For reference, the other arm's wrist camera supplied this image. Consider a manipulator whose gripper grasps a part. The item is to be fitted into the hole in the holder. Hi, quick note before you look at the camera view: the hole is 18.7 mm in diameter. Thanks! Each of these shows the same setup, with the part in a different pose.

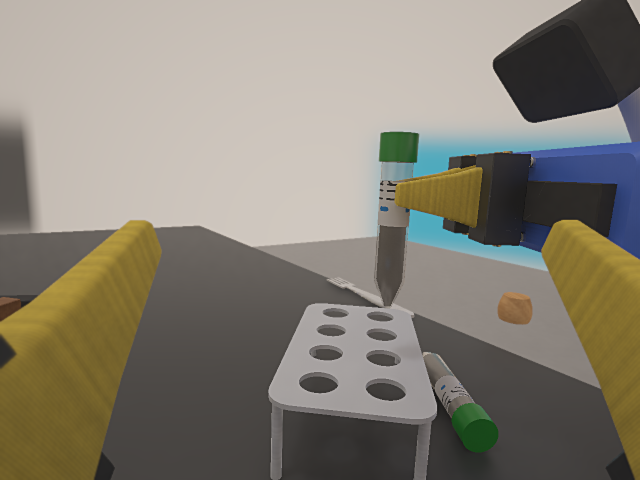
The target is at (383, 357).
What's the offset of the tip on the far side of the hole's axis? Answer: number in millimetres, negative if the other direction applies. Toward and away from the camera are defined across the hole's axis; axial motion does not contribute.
0

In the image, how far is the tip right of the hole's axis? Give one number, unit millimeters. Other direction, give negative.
0
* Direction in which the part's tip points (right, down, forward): [-0.04, 0.98, 0.17]

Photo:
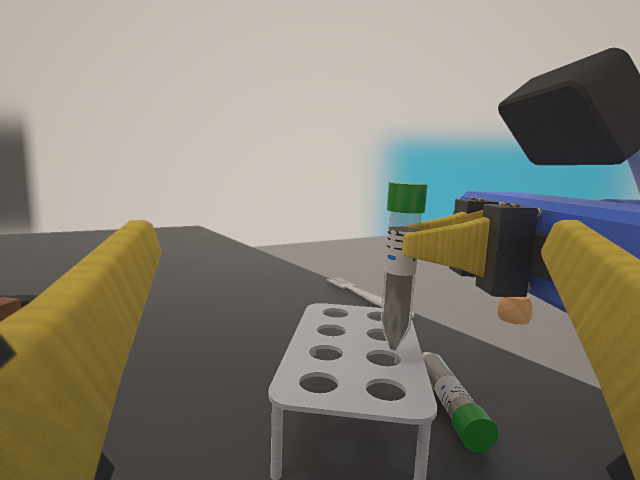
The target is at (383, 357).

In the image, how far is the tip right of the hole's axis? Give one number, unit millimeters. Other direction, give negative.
+5
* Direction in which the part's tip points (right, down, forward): [-0.04, 0.98, 0.20]

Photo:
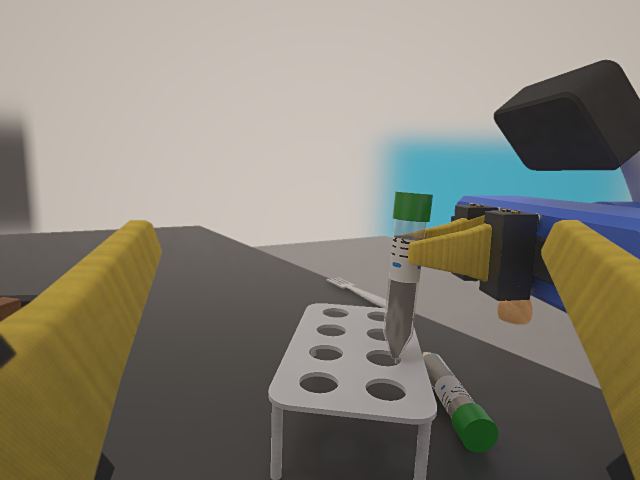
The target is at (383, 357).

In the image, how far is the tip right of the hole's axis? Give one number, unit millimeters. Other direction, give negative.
+6
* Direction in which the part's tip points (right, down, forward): [-0.08, 0.99, 0.15]

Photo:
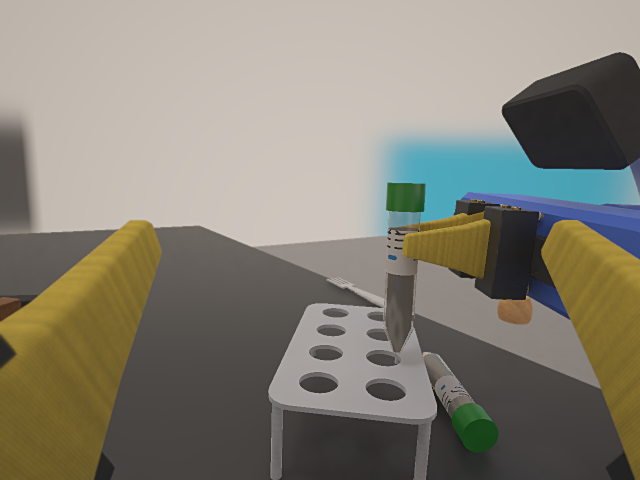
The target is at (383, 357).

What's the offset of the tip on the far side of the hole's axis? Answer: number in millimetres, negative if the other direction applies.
-3

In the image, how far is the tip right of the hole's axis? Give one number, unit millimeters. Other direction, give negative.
+7
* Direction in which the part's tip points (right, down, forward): [-0.02, 0.99, 0.15]

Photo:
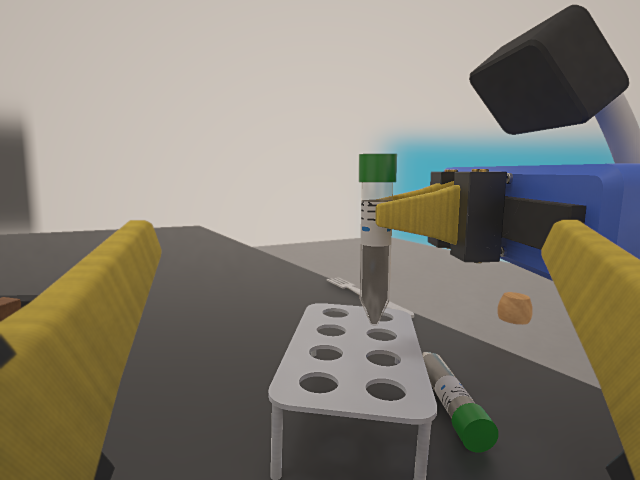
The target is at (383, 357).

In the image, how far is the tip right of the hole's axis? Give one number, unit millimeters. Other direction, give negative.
-6
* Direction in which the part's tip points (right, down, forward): [0.00, 0.98, 0.18]

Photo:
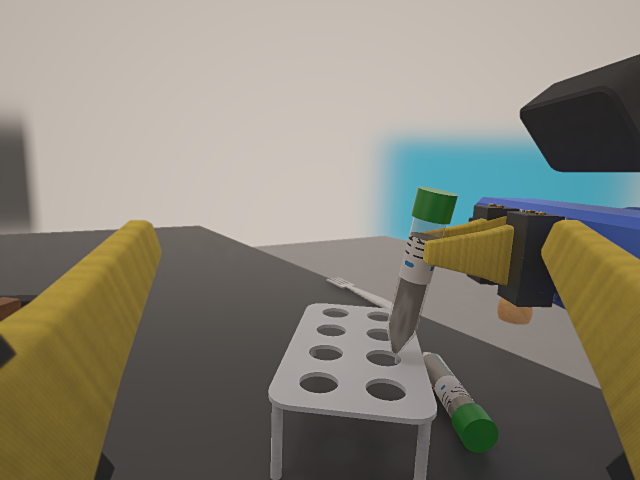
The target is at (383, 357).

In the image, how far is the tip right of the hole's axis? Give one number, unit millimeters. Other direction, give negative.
+6
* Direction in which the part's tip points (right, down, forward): [-0.18, 0.94, 0.28]

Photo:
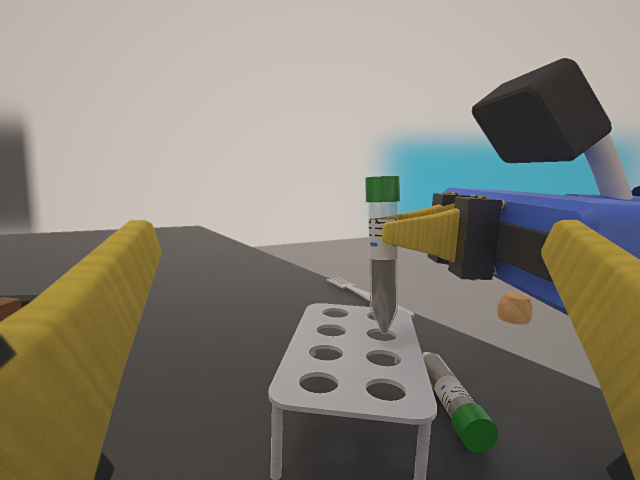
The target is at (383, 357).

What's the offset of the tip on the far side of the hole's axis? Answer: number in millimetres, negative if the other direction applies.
+15
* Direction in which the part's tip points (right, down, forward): [0.03, 0.99, 0.11]

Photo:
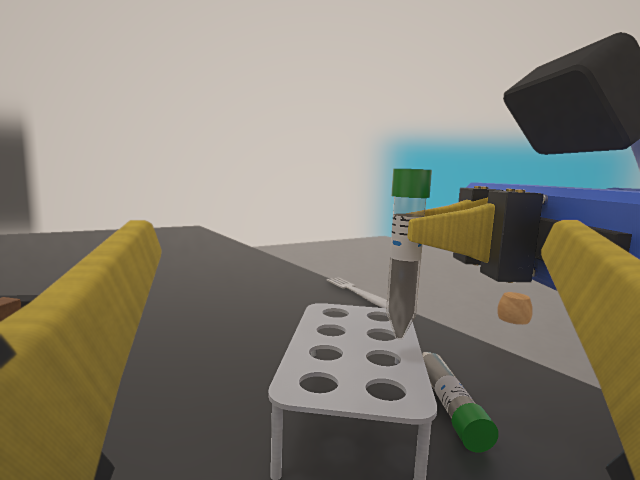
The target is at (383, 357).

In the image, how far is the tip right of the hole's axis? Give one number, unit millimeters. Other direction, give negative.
+7
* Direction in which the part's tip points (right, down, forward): [-0.04, 0.98, 0.17]
